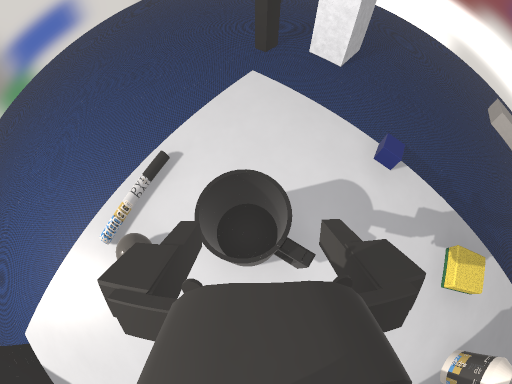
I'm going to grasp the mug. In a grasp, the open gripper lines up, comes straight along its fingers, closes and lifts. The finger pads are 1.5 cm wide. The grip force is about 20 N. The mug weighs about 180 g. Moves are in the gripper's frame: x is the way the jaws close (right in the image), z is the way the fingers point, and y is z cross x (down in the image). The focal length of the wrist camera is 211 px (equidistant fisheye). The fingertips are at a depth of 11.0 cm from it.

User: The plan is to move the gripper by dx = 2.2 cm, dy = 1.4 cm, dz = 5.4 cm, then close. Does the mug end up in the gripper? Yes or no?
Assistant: Yes

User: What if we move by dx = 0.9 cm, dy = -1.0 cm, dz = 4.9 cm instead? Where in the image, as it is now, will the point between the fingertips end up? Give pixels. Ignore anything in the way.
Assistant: [271, 194]

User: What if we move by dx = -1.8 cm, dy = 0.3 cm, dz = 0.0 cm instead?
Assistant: [228, 238]
